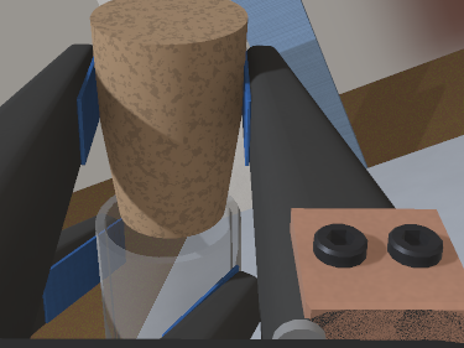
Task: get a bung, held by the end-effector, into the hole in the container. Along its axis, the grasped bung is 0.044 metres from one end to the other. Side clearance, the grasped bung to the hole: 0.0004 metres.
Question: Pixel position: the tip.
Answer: [172, 206]
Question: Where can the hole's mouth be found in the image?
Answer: [168, 217]
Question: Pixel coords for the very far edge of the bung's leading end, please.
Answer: [171, 178]
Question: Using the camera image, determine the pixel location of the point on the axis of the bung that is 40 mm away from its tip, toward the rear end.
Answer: [169, 36]
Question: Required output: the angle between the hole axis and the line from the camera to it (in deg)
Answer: 56 degrees
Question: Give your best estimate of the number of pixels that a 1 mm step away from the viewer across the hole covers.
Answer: 2.4
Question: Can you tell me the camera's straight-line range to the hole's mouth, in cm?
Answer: 18.5 cm
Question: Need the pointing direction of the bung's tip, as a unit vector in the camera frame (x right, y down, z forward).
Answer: [-0.01, 0.92, 0.38]
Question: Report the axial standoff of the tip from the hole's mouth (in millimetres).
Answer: 9.7 mm
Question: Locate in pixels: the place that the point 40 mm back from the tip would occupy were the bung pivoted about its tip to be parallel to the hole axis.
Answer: [164, 36]
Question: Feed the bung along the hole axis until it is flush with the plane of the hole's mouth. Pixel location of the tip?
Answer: [174, 243]
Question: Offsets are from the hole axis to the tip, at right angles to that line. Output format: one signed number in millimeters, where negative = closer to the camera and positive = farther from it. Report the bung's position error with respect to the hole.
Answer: -10.2
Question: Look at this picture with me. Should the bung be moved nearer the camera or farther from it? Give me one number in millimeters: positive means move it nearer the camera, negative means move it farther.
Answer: -10.2 mm
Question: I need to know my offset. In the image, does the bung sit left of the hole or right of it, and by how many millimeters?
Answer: Right of it, 1.1 mm
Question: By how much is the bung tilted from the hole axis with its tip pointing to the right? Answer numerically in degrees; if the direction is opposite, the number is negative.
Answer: -1
